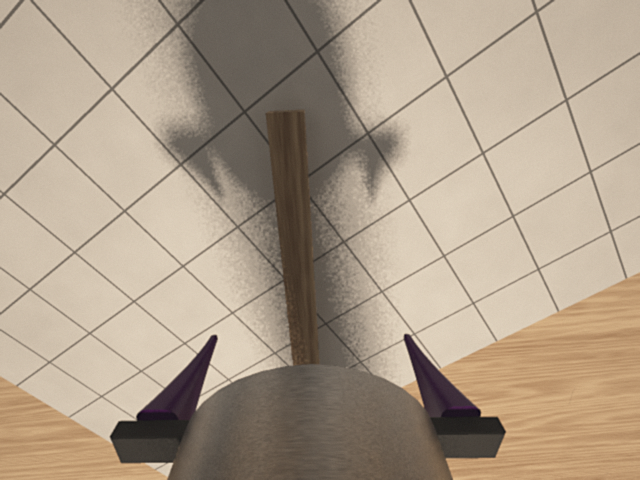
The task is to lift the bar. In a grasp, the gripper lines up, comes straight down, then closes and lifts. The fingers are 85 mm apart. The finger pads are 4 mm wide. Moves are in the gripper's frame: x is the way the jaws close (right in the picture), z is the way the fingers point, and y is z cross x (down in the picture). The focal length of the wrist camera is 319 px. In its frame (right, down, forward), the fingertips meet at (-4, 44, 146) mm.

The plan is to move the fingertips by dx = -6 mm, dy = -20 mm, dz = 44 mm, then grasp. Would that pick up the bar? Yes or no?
No
